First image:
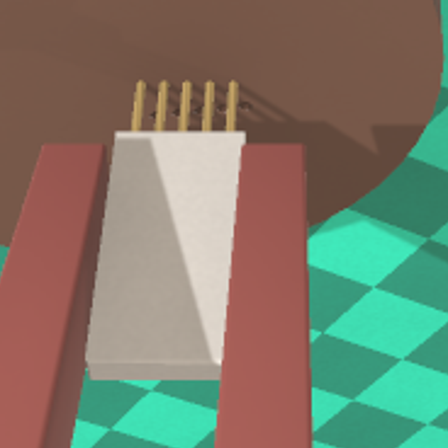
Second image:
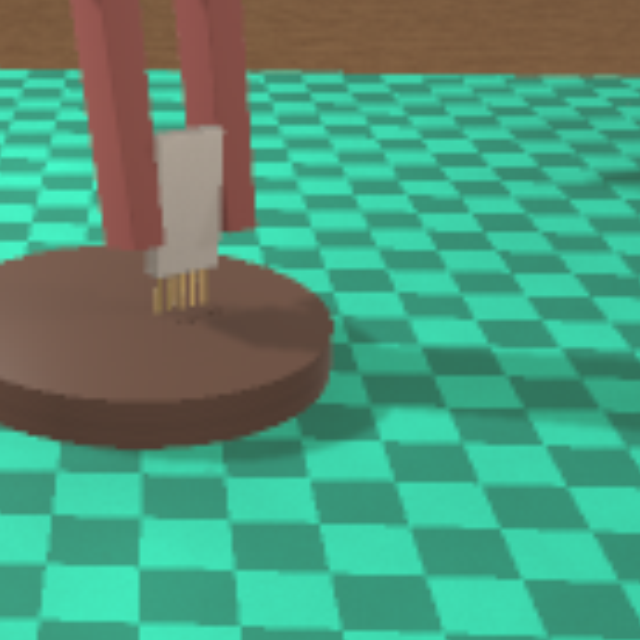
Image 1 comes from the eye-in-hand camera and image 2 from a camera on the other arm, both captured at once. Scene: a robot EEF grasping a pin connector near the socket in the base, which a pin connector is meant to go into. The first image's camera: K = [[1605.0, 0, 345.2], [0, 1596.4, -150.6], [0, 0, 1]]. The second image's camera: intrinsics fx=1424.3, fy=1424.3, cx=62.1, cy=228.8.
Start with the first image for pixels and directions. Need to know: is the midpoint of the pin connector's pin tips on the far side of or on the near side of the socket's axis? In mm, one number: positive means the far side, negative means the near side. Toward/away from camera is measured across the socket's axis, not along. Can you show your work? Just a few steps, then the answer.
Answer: The first image: leading end at (187, 84), socket at (201, 111)
The second image: leading end at (181, 308), socket at (201, 316)
Let g be the gap along the axis, d the offset away from the first image's camera, and s the offset to the right in the first image
s ≈ -1.8 mm
In the first image it looks -2.9 mm out along the axis: 0.78 g + 0.63 d = -2.9
In the second image it looks 1.5 mm out along the axis: 0.92 g - 0.34 d + 0.18 s = 1.5
Solving: g = 0.2 mm, d = -4.8 mm
So: -4.8

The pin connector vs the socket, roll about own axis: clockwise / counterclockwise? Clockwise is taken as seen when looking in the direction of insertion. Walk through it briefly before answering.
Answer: Across its leading end, its midline runs from (137, 84) to (237, 84)
Matched to the socket, that would run from (138, 89) to (236, 79)
So it's rolled about 10° clockwise
So: Clockwise

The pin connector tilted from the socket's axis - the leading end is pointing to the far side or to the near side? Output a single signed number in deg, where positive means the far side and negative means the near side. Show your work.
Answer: If it were straight, the pin connector would be seen about 50° from end-on
It's seen about 51° from end-on
Its tail end leans 51 - 50 = 1° to the far side, so its leading end points to the near side
So: -1
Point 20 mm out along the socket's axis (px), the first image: (188, 263)
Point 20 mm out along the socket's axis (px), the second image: (204, 215)
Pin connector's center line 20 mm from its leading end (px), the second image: (184, 208)
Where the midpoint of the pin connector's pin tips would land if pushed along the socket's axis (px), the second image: (181, 308)
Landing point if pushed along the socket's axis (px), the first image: (187, 83)

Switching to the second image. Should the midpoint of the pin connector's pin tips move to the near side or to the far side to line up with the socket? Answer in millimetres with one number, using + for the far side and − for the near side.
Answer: -3.4

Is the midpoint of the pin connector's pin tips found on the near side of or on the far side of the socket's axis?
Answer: Far side
